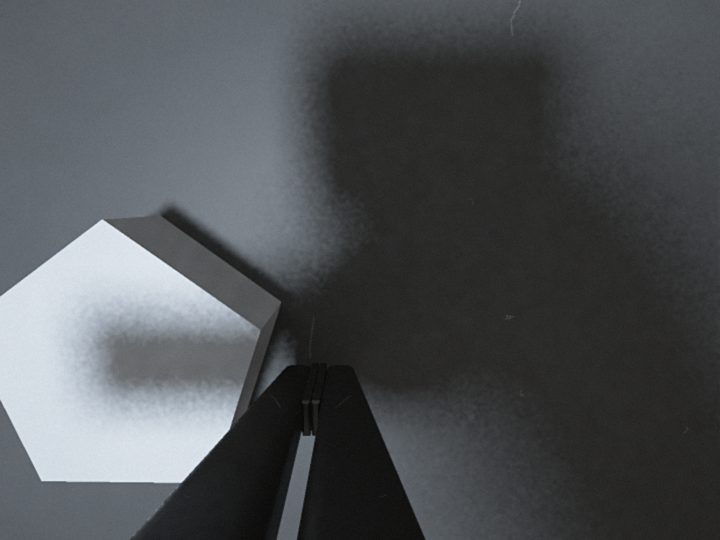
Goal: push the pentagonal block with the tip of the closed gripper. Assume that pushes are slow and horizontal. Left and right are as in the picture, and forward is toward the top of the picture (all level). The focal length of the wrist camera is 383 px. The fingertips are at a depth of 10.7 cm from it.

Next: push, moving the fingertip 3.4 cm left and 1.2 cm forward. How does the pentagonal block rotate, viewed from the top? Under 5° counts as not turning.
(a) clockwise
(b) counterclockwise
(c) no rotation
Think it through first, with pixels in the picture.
The push goes from (319, 377) to (194, 335).
In the picture, it goes mostly left.
The center of mass is at (145, 352). Projected to the push's height, it's at (156, 344).
The push's line passes above the center of mass.
Pushing left, above the center of mass, turns it counterclockwise.
Answer: b

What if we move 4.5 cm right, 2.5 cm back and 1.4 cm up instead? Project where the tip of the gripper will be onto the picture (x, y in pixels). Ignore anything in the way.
(493, 492)

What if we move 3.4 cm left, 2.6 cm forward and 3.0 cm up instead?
(122, 321)
